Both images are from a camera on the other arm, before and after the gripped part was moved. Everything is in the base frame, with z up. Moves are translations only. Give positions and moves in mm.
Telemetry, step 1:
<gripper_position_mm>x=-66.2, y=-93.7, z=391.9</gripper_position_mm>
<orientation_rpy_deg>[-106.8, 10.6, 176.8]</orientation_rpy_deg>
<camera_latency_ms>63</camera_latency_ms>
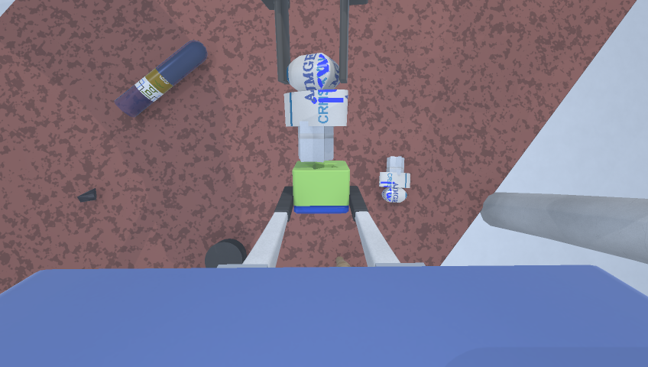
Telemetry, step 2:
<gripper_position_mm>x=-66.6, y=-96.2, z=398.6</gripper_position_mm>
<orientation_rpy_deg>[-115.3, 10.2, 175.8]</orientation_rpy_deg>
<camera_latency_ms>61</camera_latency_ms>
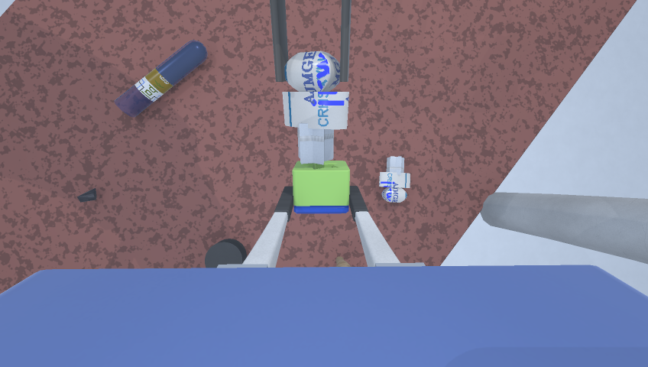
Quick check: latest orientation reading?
[-115.3, 10.2, 175.8]
